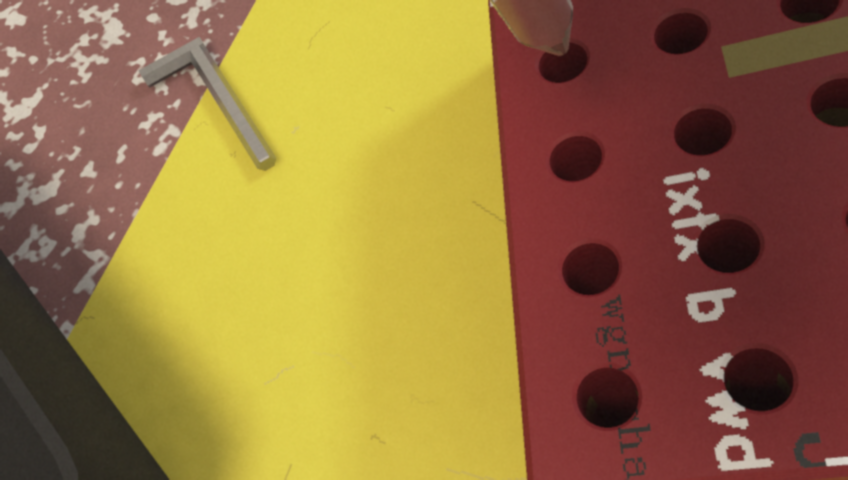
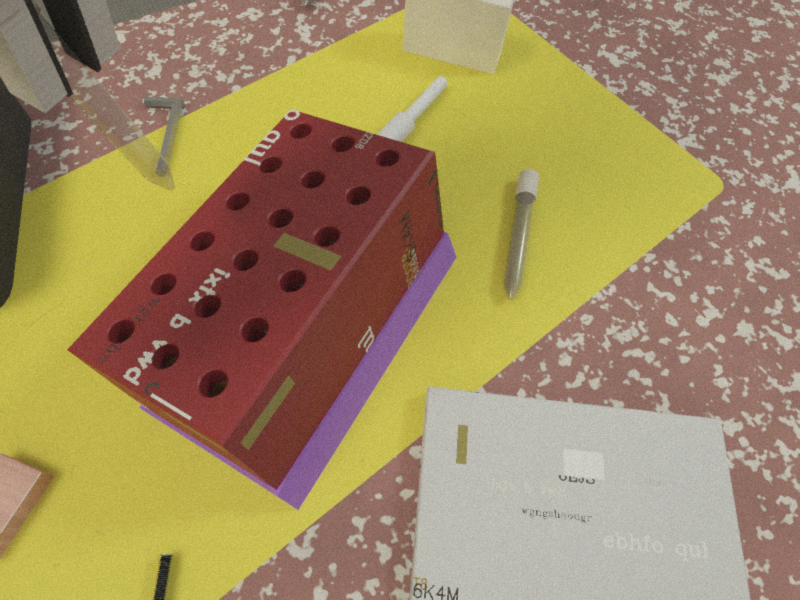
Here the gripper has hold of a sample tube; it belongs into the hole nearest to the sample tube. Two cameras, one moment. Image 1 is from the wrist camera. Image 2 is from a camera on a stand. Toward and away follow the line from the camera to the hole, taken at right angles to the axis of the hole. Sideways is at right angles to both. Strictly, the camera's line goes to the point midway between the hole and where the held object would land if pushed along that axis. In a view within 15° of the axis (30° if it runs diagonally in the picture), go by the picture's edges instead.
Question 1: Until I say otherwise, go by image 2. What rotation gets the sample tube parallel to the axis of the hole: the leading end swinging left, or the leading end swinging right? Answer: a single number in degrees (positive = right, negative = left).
-7
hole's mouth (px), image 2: [201, 240]
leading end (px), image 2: [172, 188]
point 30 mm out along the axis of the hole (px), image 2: [162, 182]
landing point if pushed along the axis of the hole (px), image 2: [208, 242]
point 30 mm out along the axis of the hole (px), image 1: [535, 49]
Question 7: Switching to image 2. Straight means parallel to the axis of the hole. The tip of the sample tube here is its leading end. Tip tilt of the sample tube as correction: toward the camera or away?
As correction, the tip should be tilted 6° away from the camera.
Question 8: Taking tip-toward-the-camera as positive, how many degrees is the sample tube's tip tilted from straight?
6 degrees
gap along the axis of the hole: 28.5 mm
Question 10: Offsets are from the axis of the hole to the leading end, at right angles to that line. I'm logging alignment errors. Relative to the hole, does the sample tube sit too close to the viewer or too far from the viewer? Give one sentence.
It sits too close to the viewer.
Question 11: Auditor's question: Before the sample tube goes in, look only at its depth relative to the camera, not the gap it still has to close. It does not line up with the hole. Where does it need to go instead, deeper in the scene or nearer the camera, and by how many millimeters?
Deeper in the scene, 3.0 mm
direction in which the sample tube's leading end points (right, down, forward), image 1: [0.47, 0.33, 0.82]
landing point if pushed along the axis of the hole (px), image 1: [594, 151]
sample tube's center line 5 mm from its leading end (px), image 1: [549, 29]
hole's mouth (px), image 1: [574, 156]
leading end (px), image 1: [561, 48]
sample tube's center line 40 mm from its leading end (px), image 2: [80, 85]
